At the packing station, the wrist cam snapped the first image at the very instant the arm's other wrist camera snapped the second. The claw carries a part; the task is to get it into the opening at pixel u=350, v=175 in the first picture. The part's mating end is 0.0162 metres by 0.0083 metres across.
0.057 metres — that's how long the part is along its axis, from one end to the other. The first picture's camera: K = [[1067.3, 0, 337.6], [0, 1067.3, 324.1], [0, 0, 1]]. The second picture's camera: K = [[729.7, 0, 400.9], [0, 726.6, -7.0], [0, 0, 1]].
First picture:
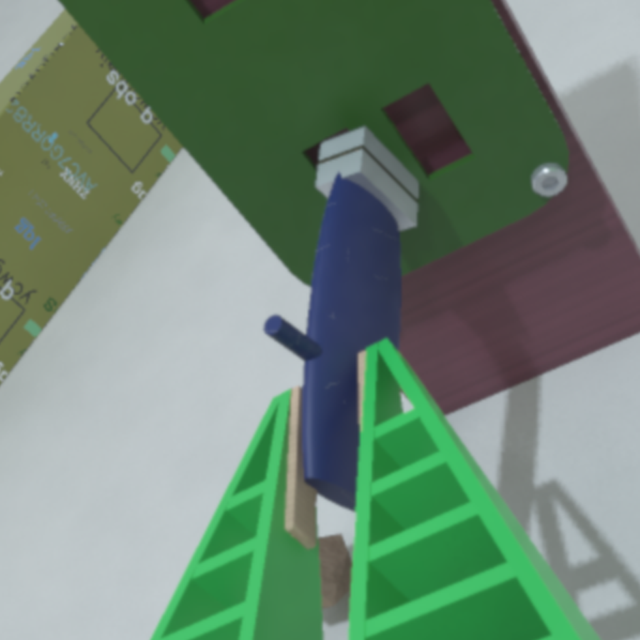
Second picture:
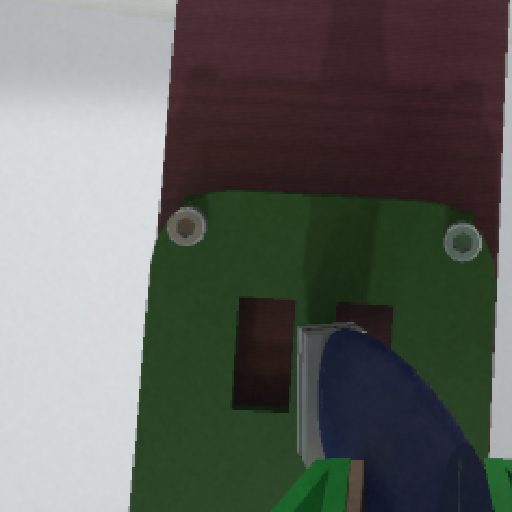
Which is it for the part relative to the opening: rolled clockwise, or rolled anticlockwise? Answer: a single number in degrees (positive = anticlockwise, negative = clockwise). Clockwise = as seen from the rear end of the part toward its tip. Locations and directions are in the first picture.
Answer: 3

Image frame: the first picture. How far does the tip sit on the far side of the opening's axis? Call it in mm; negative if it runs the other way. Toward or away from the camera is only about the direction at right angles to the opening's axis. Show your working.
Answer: The first picture: tip at (371, 161), opening at (350, 175)
The second picture: tip at (324, 382), opening at (361, 359)
Let g be the gap along the axis, d the offset away from the first picture's camera, and s the offset to the right in the first picture
s ≈ 3.7 mm
In the first picture it looks -1.9 mm out along the axis: 0.58 g + 0.82 d - 0.01 s = -1.9
In the second picture it looks 3.5 mm out along the axis: 0.37 g - 0.86 d - 0.35 s = 3.5
Solving: g = 2.9 mm, d = -4.3 mm
Answer: -4.3

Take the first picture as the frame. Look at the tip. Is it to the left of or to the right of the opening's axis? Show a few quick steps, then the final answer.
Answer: Tip at (371, 161), opening at (350, 175)
Gap along the axis ≈ 2.9 mm
Pushed straight in, it lands at (370, 151)
Its miss has a component of 22.3 px to the right
Scale that way ≈ 6.07 px/mm
Offset = 22.3 / 6.07 = 3.7 mm
Answer: right

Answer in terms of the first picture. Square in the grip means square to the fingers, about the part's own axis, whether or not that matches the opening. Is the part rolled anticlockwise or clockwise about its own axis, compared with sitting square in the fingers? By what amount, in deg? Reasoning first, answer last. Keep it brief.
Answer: Across its tip, its midline runs from (351, 168) to (391, 154)
Square in the fingers, that would run from (350, 167) to (392, 154)
So it's rolled about 2° anticlockwise
Answer: 2° anticlockwise

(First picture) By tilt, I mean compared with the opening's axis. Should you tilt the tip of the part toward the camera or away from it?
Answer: away
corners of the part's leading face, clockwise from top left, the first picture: (323, 142), (365, 126), (416, 179), (376, 193)
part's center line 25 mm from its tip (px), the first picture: (359, 294)
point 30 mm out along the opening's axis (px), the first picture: (361, 294)
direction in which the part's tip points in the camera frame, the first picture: [0.09, -0.87, 0.48]
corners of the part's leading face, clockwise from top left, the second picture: (298, 328), (350, 324), (351, 437), (297, 444)
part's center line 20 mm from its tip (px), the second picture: (355, 420)
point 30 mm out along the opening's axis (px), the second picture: (348, 471)
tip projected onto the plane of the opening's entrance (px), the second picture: (326, 373)
